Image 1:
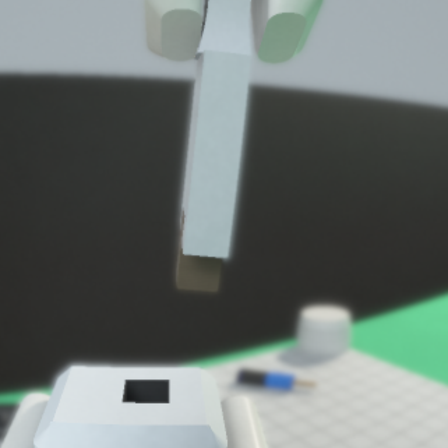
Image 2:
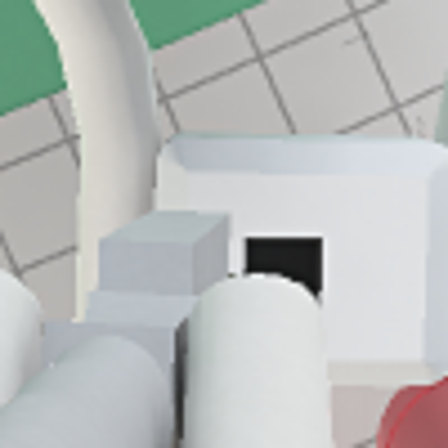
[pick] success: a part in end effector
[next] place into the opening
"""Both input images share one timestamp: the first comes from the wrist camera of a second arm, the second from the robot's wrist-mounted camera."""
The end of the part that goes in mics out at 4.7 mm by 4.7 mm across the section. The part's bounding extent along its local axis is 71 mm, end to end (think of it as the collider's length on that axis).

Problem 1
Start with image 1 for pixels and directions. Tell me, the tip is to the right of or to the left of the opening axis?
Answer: Right
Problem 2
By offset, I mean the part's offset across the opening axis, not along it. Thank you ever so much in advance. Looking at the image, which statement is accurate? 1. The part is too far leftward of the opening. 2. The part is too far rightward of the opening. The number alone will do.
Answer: 2
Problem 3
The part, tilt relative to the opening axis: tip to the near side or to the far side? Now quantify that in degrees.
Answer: 0 degrees
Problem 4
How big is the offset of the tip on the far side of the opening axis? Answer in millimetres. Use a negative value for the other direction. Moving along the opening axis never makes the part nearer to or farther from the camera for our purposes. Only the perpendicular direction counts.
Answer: +1
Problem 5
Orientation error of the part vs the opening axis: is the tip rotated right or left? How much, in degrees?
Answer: Left, 6 degrees
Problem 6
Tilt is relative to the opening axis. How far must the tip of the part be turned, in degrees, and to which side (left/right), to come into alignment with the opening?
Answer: 6 degrees, right
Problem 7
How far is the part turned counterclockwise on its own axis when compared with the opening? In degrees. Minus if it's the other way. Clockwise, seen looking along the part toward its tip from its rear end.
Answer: 0
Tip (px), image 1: [195, 284]
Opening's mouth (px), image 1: [146, 390]
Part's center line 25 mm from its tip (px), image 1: [220, 65]
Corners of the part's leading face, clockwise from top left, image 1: [175, 275], [214, 279], [218, 293], [176, 289]
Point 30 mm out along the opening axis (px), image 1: [143, 147]
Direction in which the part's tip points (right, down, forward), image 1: [-0.10, 0.98, 0.18]
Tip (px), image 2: [198, 308]
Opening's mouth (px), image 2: [282, 275]
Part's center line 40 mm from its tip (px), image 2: [91, 434]
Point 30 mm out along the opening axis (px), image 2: [304, 340]
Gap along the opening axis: 14 mm
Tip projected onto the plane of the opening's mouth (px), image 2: [200, 281]
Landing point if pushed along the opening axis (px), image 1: [193, 388]
